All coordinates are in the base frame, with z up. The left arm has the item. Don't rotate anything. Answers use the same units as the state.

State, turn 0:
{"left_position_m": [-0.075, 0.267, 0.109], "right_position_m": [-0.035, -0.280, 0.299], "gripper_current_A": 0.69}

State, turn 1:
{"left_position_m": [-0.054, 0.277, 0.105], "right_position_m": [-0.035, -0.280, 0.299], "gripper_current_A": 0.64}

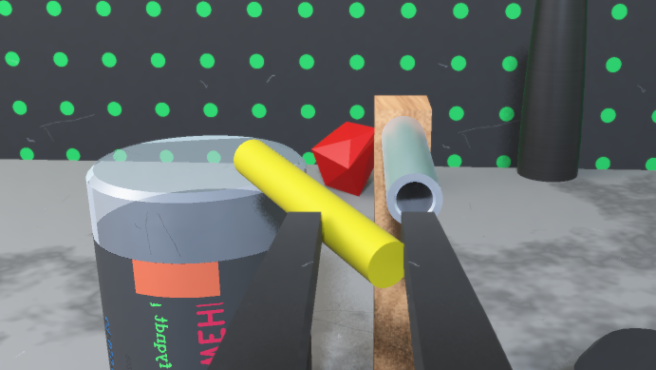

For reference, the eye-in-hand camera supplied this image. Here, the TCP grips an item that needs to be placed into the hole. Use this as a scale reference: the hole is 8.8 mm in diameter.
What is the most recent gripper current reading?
0.64 A
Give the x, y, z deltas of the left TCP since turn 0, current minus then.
[0.021, 0.010, -0.004]
